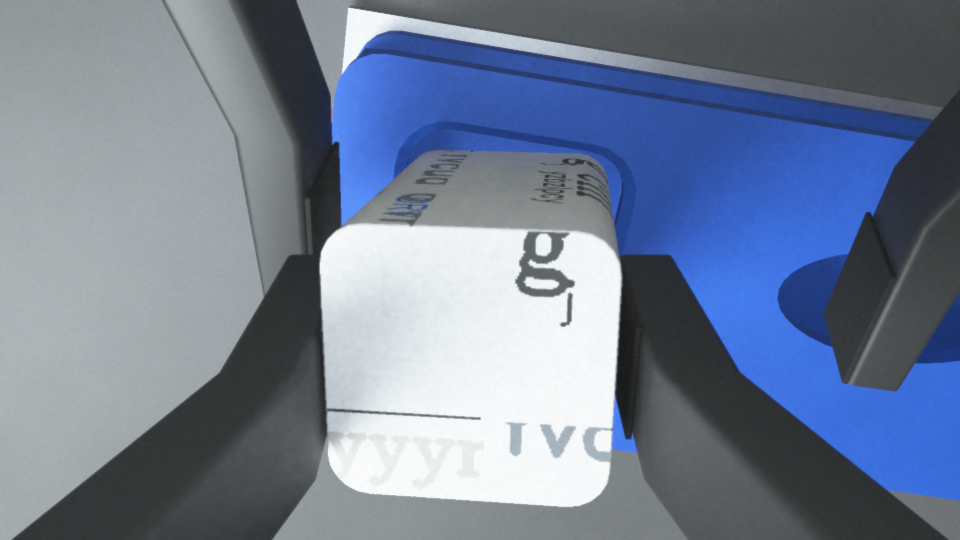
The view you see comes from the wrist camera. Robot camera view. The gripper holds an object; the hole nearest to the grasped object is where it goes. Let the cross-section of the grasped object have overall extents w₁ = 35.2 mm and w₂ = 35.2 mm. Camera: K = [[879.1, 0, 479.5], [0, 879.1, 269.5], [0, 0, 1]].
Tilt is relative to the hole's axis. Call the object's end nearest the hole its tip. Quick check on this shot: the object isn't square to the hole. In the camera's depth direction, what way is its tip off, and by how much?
Away from the camera, 7.9°

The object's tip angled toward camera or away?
away

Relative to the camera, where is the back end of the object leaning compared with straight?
Toward the camera

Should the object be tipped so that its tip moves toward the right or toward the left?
Its tip should move toward the left.

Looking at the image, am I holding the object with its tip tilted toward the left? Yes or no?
No

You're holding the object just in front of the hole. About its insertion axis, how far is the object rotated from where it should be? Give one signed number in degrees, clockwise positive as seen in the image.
-9.0°

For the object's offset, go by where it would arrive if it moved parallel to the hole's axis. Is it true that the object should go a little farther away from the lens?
Yes

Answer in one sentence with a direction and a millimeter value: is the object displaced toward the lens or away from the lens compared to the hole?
It is displaced 1.7 mm toward the lens.
